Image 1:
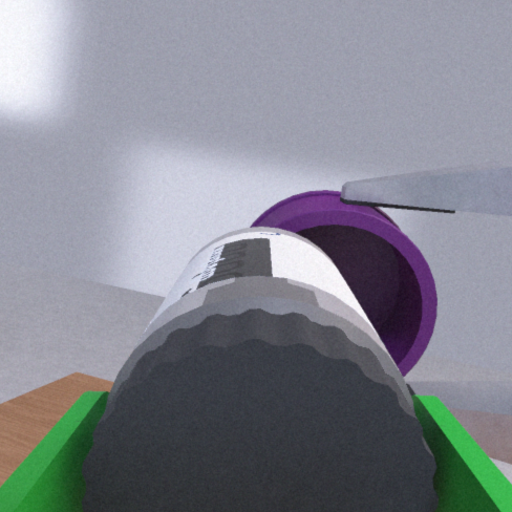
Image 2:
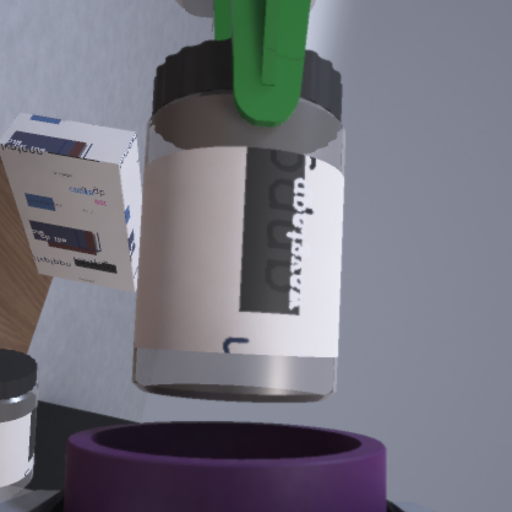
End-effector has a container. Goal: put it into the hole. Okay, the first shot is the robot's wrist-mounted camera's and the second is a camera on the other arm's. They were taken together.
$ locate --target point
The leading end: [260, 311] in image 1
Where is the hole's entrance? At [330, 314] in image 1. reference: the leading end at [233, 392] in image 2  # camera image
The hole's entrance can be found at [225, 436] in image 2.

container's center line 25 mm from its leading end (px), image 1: [260, 343]
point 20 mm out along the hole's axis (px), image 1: [337, 339]
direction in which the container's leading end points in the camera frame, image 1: [0.01, -0.28, 0.96]
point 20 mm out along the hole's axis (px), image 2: [227, 347]
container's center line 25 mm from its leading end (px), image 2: [237, 298]
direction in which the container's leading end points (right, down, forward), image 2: [-0.05, 1.00, -0.06]
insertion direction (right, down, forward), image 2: [-0.02, 1.00, -0.10]
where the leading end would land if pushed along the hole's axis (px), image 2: [232, 425]
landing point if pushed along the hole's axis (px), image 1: [261, 302]
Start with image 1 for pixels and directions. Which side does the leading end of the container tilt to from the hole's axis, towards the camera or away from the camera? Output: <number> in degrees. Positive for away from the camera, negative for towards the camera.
1.3
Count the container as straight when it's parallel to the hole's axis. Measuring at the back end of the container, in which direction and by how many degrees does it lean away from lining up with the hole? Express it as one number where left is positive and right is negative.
-2.3°
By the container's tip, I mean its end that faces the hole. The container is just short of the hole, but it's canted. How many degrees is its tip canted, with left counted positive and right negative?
+2.3°
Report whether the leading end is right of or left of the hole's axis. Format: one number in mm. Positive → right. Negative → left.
-22
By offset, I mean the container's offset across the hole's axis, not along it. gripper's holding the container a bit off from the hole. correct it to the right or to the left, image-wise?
to the right
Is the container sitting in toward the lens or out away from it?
in
